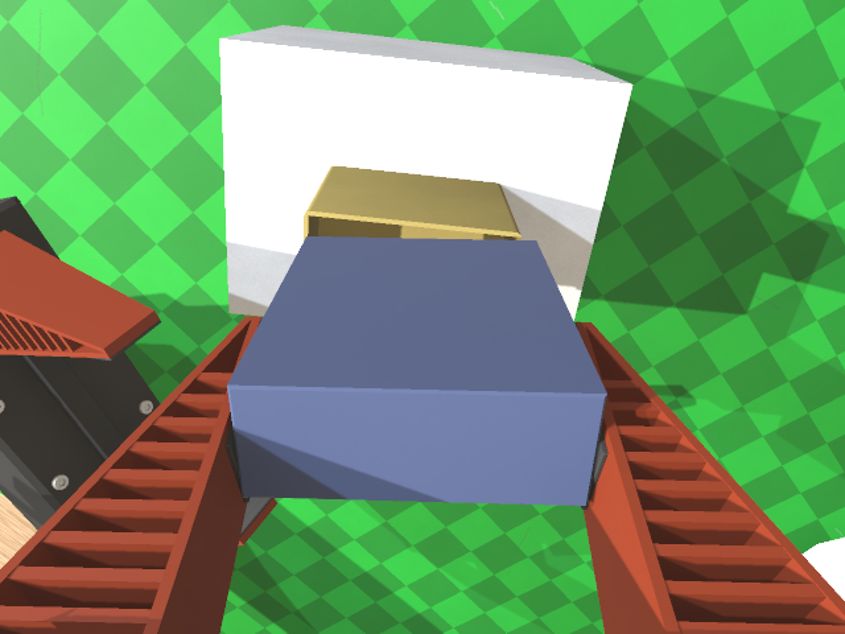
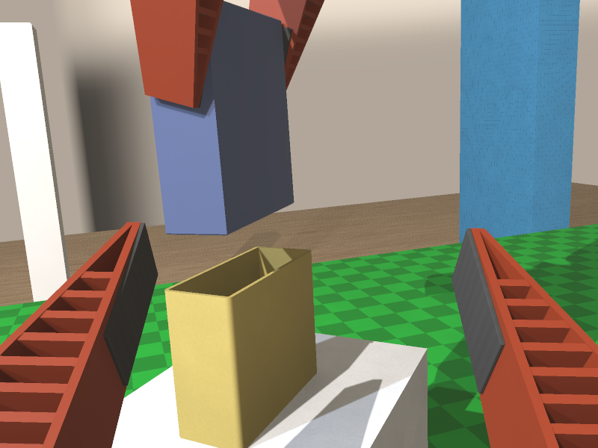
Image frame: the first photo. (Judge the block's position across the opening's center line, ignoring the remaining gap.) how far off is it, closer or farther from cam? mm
closer, 3.4 mm
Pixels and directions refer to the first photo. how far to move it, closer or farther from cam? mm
farther, 3.4 mm
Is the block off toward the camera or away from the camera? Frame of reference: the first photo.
toward the camera
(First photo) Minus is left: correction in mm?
-3.0 mm
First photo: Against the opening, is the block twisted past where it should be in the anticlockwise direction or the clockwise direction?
anticlockwise
